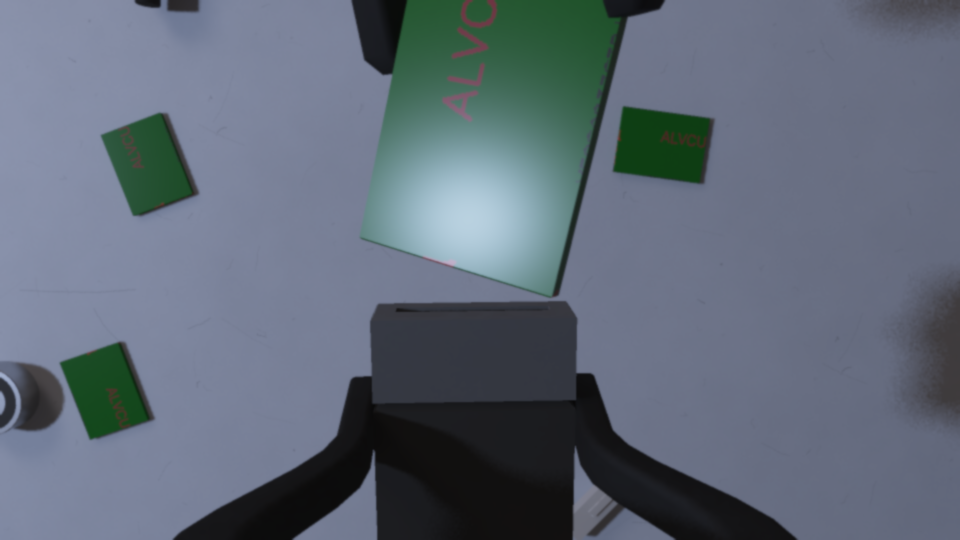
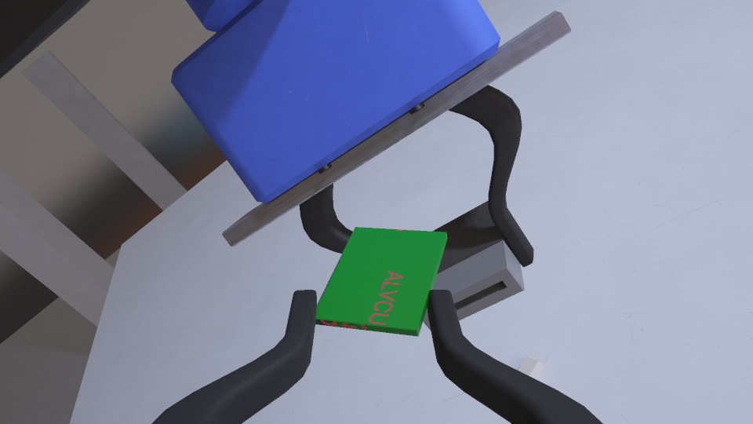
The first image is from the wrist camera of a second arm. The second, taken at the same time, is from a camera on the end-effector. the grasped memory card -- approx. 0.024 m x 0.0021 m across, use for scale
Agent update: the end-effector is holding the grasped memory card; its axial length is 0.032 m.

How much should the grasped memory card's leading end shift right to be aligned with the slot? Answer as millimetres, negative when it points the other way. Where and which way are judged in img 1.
2.5
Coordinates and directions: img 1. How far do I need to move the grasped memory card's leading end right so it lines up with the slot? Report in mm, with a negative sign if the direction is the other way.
2.5
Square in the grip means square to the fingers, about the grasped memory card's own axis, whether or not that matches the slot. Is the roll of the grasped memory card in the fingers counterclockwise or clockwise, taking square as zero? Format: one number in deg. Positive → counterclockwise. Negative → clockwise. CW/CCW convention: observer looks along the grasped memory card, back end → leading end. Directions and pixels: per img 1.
11
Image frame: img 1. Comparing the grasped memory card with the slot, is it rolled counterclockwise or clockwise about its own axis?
Clockwise
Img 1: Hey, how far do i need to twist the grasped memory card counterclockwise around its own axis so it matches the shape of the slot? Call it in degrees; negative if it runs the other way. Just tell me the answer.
29
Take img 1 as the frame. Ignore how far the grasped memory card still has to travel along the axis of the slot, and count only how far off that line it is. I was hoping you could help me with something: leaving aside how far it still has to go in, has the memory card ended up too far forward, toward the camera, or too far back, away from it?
forward
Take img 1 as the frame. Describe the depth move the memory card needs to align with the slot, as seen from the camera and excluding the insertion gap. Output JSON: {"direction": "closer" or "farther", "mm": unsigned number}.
{"direction": "farther", "mm": 37.2}
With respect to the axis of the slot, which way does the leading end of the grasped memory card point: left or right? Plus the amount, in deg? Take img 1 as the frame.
Left, 13 deg
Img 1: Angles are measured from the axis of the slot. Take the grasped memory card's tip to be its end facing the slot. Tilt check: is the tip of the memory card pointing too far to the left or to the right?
left
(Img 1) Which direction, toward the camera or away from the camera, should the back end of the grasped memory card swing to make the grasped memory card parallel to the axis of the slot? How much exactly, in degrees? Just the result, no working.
Toward, 1 deg
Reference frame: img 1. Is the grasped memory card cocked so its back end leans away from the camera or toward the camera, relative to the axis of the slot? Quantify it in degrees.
Away, 1 deg
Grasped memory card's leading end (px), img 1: (453, 266)
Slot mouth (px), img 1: (473, 308)
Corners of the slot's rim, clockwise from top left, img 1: (396, 307), (548, 305), (550, 310), (395, 312)
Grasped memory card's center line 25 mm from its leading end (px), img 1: (506, 32)
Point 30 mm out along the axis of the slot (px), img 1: (471, 119)
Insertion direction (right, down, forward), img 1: [0.01, 0.98, 0.18]
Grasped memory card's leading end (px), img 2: (400, 232)
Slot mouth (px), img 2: (468, 301)
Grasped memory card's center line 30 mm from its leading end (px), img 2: (365, 320)
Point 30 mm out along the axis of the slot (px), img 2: (470, 376)
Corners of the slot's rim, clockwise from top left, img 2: (430, 315), (502, 280), (507, 287), (436, 321)
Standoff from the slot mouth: 14.0 mm
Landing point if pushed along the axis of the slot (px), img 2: (404, 205)
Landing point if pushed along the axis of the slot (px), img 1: (455, 389)
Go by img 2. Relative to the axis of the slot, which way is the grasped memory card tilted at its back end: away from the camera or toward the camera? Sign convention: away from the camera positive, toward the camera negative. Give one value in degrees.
9
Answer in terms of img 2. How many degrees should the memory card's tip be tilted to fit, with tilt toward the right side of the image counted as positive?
-10°
